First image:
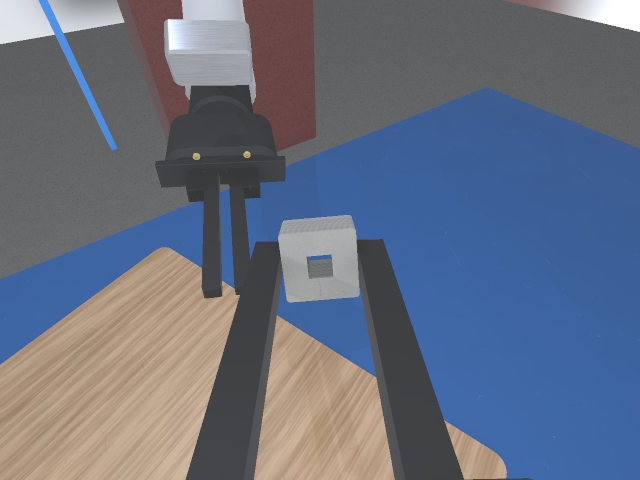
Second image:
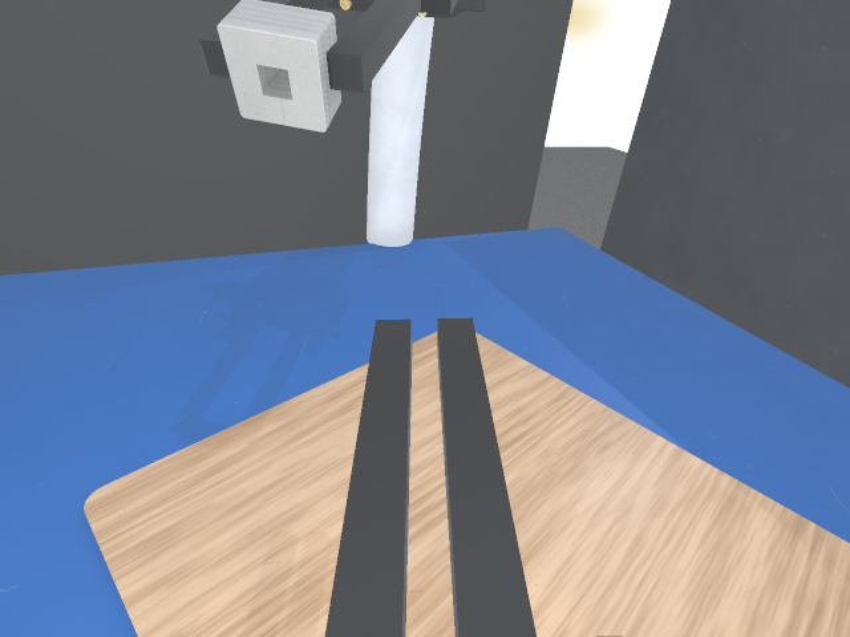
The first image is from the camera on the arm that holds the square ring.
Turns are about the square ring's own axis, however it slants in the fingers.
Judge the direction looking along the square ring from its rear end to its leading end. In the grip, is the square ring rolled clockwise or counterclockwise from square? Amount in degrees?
4 degrees counterclockwise
